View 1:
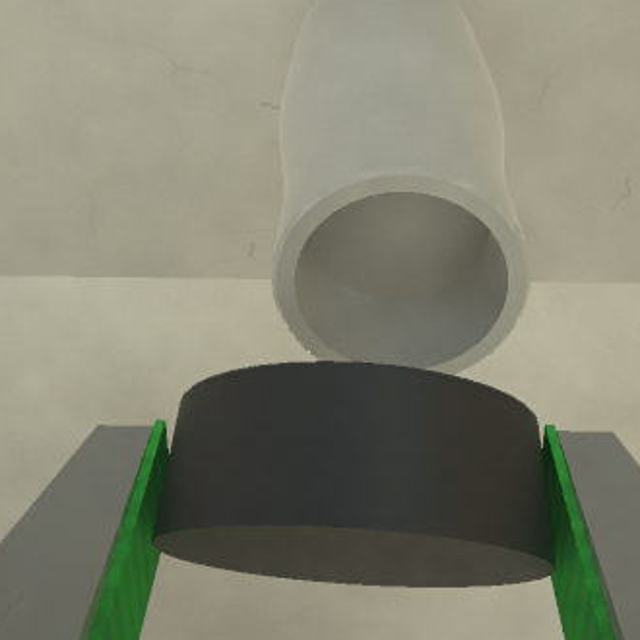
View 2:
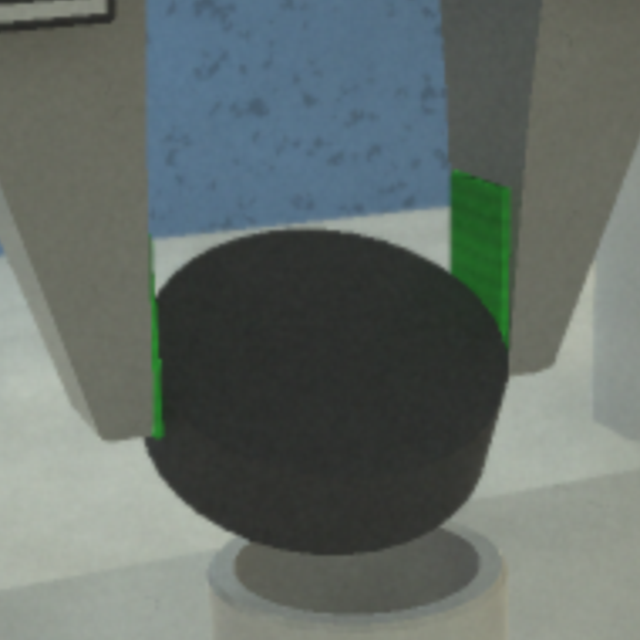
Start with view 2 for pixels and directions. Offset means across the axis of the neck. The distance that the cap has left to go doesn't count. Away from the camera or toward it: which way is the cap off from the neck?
toward
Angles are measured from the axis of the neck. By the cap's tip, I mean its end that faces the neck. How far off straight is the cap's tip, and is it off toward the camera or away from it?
26°, away from the camera
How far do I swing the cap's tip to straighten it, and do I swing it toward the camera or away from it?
26°, toward the camera
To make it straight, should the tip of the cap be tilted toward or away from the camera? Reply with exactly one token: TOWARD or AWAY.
TOWARD
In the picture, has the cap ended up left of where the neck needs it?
Yes
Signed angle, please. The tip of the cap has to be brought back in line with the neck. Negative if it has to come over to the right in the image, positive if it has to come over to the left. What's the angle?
-8°
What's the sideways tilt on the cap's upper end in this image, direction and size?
Right, 8°
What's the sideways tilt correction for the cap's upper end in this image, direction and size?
Left, 8°
